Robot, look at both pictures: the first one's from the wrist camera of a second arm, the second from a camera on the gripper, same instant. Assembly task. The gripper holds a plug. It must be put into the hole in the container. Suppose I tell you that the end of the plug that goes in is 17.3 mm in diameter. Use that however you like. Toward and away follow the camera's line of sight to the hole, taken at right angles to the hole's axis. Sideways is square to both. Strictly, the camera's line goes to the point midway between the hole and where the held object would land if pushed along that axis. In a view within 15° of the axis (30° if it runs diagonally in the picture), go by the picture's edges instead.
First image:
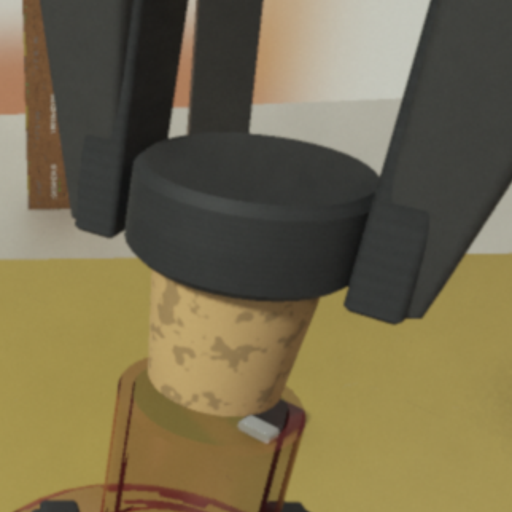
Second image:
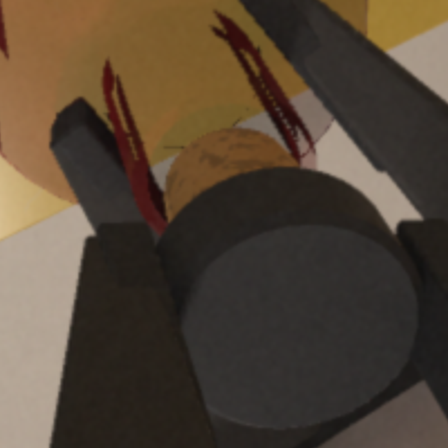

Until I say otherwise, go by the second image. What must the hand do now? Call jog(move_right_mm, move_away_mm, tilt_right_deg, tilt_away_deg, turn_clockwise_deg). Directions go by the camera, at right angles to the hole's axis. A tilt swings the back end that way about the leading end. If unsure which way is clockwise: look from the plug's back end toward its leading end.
jog(0.0, 0.0, 0, 0, 0)
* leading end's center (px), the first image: (213, 378)
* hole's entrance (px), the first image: (209, 399)
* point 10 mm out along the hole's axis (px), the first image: (224, 325)
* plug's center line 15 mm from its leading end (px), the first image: (237, 260)
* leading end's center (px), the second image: (230, 186)
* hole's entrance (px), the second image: (224, 173)
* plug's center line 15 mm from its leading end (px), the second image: (265, 263)
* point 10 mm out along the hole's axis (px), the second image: (246, 221)
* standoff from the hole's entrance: 2.9 mm
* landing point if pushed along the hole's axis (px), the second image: (224, 173)
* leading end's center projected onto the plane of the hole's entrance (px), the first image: (209, 399)
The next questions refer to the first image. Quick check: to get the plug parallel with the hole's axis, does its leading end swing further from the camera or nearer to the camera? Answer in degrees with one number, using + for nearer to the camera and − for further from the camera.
0
